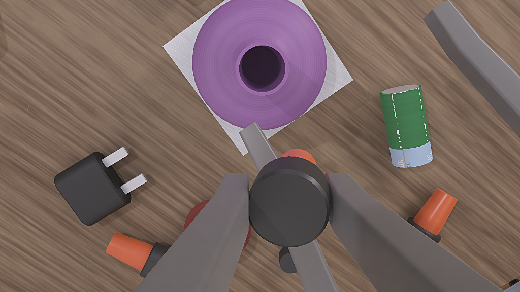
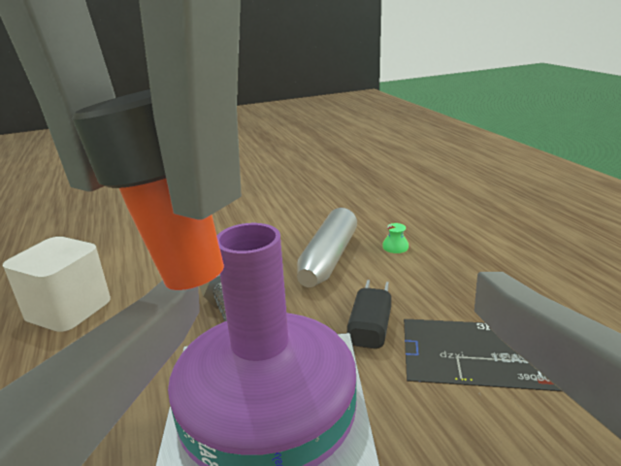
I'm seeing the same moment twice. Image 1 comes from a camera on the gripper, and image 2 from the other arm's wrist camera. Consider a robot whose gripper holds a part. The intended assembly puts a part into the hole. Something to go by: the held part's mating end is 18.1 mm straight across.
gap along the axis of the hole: 11 mm
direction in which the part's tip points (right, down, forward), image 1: [0.15, -0.25, 0.96]
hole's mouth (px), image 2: [247, 237]
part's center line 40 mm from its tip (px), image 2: [137, 113]
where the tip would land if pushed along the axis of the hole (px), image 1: [294, 160]

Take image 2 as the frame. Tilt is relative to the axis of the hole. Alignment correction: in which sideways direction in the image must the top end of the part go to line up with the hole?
Right
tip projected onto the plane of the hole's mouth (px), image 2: [200, 308]

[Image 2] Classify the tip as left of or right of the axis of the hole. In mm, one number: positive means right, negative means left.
-16

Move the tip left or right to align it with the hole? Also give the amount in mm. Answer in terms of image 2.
right, 16 mm

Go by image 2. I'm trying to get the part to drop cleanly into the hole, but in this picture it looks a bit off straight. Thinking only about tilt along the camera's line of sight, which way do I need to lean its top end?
Toward the camera

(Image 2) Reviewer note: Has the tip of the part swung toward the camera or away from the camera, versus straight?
The tip has swung 5° toward the camera.
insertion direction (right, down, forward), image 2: [0.04, 0.88, 0.47]
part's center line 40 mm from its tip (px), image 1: [288, 206]
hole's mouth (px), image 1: [262, 68]
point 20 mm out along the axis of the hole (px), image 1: [263, 71]
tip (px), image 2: [194, 273]

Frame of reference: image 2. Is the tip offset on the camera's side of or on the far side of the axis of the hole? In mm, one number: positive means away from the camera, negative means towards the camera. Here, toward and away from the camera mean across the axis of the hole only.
-37

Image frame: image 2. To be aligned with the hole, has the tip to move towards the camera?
no
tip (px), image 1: [297, 166]
